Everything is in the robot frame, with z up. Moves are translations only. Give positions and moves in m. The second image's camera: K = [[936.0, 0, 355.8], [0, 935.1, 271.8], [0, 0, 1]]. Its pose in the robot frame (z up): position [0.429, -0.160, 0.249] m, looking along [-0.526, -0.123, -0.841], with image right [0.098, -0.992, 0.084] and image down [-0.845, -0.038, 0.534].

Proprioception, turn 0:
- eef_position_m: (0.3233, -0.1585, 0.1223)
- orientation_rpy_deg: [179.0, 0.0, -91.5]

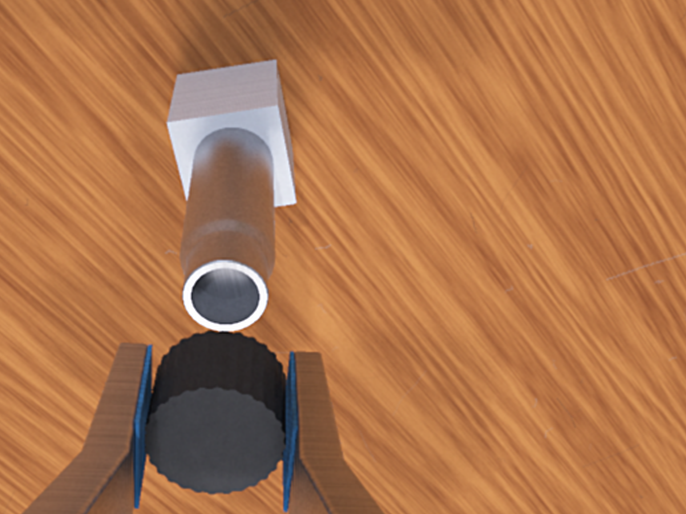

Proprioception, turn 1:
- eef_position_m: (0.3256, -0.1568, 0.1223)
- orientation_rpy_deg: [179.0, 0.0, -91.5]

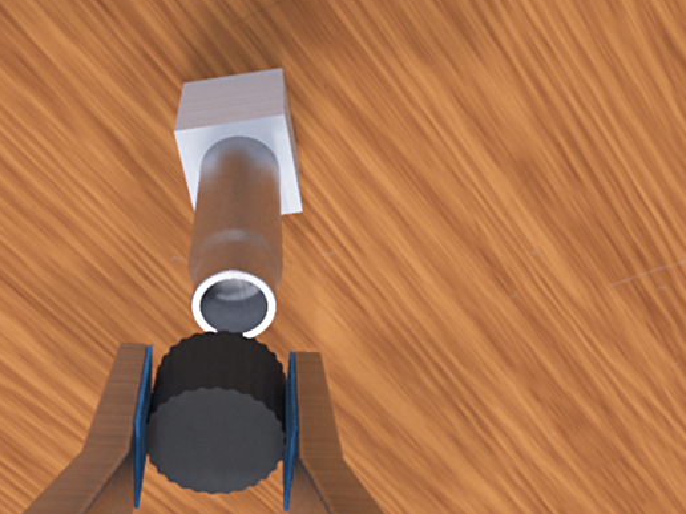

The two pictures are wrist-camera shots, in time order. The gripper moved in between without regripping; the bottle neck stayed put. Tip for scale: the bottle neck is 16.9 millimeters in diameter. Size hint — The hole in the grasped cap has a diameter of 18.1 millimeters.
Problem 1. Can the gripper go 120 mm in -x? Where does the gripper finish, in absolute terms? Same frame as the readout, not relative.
(0.2056, -0.1568, 0.1223)
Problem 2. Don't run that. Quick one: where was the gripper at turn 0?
(0.3233, -0.1585, 0.1223)
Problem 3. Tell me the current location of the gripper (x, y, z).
(0.3256, -0.1568, 0.1223)
